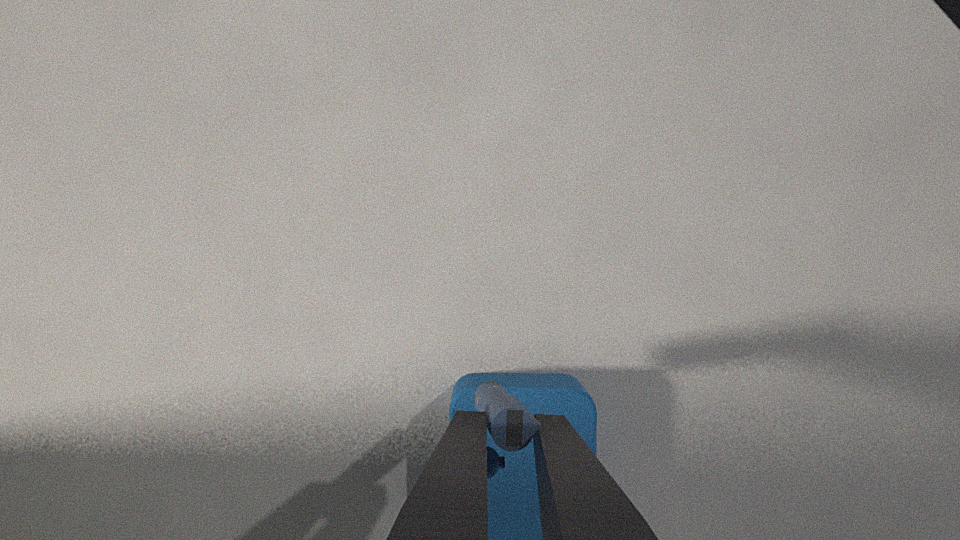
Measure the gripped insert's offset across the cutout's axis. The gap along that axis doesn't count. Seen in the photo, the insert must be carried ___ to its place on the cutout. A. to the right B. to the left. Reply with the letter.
B
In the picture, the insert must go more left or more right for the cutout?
More left
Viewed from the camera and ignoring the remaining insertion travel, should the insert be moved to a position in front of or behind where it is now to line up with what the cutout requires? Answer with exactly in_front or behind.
behind
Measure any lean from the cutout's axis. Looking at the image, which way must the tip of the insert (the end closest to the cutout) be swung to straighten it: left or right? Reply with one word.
right
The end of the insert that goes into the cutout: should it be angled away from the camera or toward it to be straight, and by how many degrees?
Toward the camera, 3.7°
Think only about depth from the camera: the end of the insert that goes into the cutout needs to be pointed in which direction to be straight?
Toward the camera
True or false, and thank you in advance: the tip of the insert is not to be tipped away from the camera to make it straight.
True
